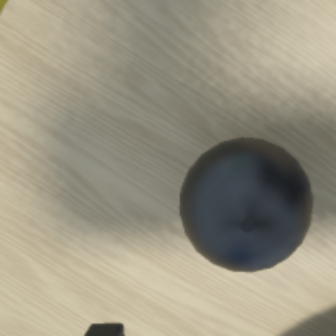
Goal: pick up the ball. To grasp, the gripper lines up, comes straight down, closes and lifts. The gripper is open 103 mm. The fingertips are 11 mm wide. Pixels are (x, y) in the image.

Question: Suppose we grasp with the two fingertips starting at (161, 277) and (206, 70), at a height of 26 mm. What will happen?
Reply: A finger catches its edge, and pushes it aside.
